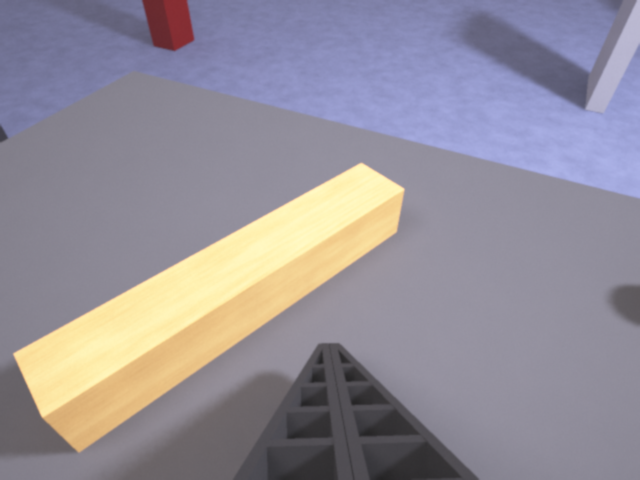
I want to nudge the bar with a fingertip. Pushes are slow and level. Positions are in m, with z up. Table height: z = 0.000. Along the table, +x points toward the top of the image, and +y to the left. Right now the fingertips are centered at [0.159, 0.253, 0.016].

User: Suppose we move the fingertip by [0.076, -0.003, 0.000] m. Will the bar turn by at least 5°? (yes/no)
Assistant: yes
